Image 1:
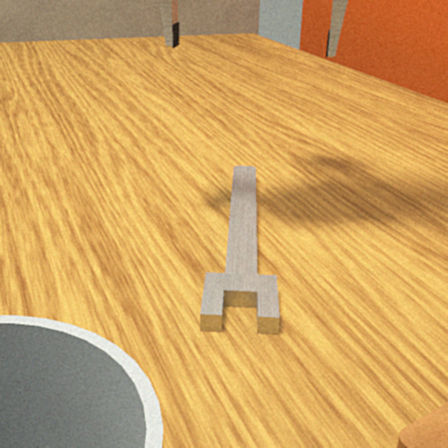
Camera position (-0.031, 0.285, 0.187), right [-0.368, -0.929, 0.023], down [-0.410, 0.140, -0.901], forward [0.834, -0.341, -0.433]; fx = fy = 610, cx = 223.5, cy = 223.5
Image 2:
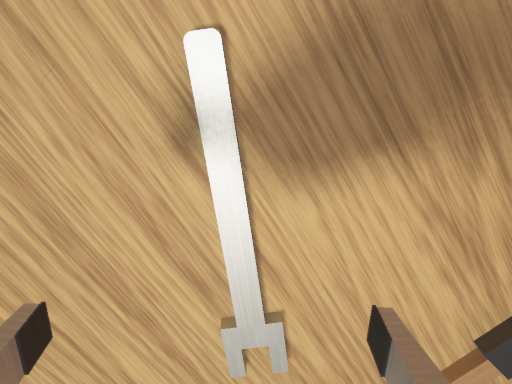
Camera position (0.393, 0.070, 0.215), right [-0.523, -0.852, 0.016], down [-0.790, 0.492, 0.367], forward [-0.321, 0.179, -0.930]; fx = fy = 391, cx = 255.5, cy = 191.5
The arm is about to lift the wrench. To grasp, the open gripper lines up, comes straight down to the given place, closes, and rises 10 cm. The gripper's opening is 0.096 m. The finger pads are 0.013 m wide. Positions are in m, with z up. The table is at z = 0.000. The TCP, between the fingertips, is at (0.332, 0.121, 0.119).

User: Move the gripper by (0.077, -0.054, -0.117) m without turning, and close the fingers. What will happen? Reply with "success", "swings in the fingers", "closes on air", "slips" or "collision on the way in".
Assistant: closes on air
